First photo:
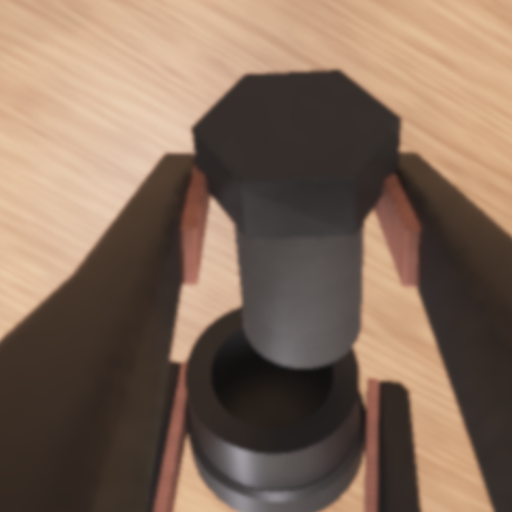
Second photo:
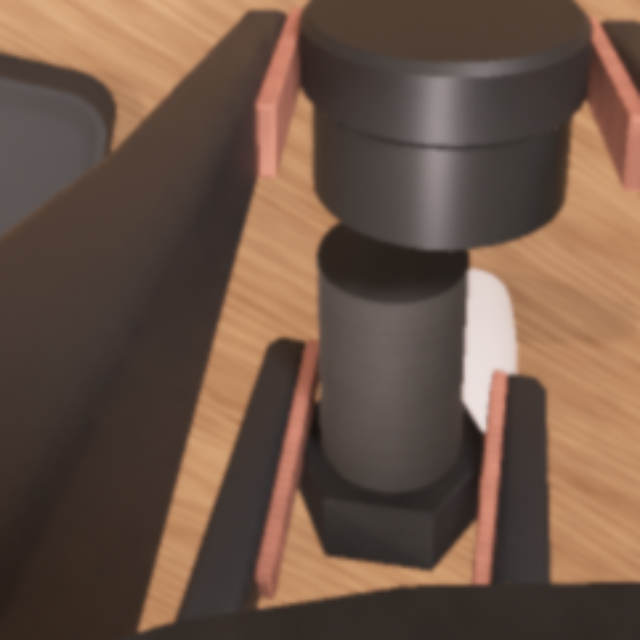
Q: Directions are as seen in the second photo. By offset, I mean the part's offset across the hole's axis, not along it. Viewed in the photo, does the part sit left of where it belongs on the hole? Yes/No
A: Yes
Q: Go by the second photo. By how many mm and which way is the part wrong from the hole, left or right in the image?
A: 5.9 mm left
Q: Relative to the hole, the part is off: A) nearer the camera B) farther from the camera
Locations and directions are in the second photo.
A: B
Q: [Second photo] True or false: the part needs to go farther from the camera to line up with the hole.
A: False
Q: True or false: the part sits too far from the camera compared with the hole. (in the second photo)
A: True
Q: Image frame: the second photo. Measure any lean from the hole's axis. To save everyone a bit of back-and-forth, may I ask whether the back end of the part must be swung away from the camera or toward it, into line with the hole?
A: Toward
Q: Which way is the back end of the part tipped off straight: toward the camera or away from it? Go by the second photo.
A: The back end is tipped away from the camera.
